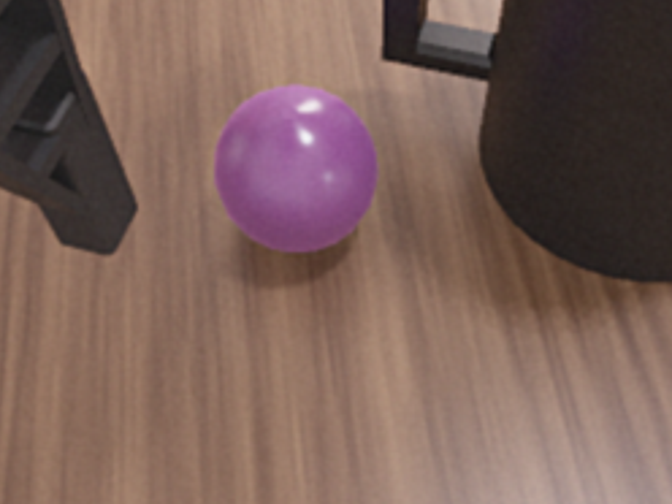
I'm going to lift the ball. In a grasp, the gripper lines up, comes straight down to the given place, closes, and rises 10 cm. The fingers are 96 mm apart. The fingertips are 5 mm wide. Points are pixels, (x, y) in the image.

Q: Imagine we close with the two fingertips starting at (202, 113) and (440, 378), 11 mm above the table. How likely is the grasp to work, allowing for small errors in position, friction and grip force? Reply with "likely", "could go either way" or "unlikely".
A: likely
